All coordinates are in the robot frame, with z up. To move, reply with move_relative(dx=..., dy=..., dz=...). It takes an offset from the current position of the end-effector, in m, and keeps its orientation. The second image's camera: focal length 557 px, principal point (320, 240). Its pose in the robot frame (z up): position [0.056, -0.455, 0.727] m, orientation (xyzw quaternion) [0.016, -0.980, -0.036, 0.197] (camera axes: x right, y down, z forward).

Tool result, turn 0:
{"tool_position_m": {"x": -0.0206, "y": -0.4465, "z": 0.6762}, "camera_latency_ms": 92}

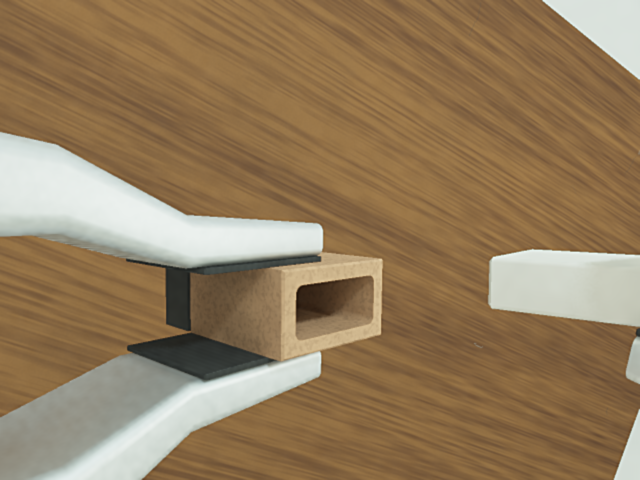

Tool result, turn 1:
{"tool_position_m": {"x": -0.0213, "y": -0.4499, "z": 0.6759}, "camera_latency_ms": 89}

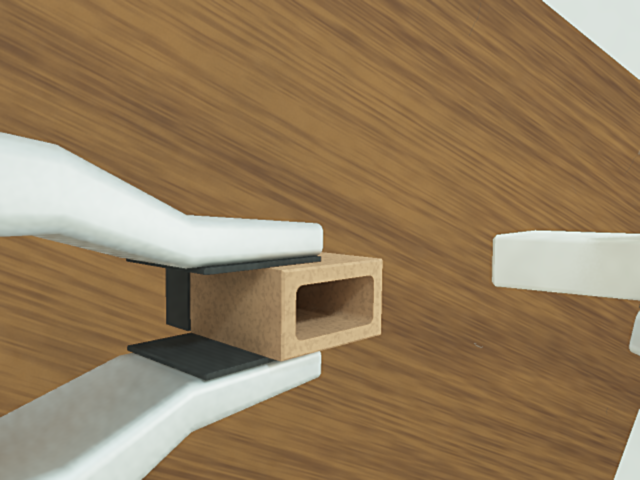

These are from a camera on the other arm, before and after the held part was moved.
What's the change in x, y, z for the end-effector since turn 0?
{"x": -0.0007, "y": -0.0034, "z": -0.0003}
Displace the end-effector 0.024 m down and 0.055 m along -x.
move_relative(dx=-0.0550, dy=0.0000, dz=-0.0240)
